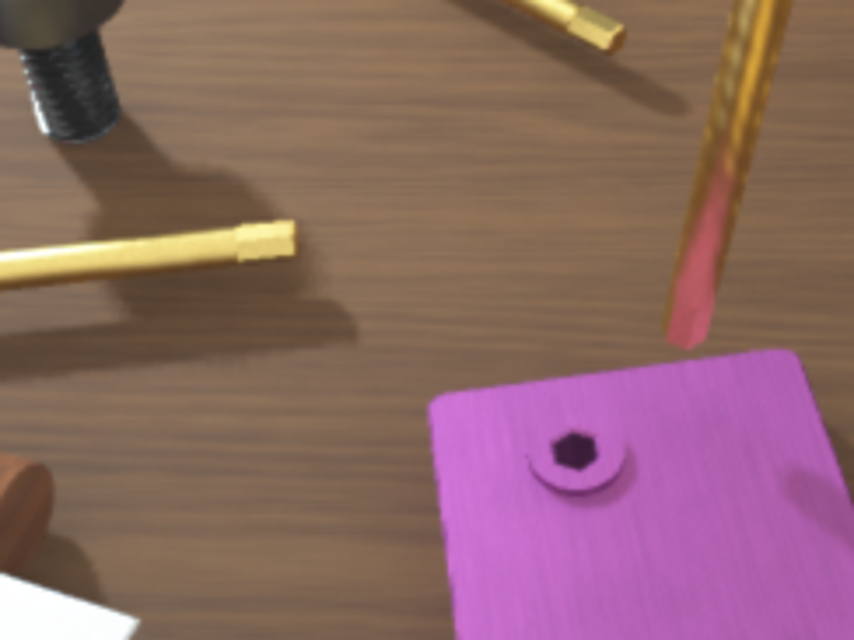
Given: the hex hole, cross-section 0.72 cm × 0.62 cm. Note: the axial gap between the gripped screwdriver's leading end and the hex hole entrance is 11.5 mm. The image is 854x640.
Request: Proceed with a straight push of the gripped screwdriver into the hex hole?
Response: No. Swing the gripped screwdriver's back end 7° left and 3° to the far side, pivoting on its leading end. Move the gripped screwdriver 15.3 mm left and 12.8 mm to the near side. Then slide it straight in.
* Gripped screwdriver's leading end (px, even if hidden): (682, 332)
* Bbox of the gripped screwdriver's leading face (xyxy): [664, 318, 701, 348]
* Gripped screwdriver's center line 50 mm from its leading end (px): (743, 80)
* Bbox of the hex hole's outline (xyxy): [553, 430, 598, 468]
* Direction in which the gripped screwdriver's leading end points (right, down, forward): [-0.06, 0.71, 0.70]
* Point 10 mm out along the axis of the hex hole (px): (574, 405)
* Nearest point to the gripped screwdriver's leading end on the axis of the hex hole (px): (574, 399)
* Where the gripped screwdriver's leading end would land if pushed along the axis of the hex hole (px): (680, 383)
